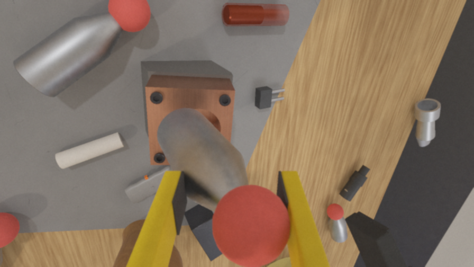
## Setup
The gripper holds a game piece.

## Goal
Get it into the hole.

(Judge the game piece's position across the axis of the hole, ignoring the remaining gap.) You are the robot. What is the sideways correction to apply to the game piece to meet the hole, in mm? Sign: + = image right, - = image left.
+8 mm
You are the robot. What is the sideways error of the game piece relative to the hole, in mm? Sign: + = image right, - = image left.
-8 mm
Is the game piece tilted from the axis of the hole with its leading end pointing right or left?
Left
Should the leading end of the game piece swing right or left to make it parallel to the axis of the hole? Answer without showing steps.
Right
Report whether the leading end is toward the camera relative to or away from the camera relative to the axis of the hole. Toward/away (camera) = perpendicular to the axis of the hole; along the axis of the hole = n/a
Toward
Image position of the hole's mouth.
x=198, y=129
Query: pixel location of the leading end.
x=183, y=132
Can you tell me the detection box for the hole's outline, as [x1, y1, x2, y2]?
[176, 109, 220, 148]
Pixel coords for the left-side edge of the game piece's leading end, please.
x=157, y=135
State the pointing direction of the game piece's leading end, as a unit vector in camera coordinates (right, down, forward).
[-0.46, -0.42, 0.78]
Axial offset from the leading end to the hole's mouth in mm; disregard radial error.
23 mm
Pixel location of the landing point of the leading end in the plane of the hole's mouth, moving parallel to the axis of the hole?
x=184, y=113
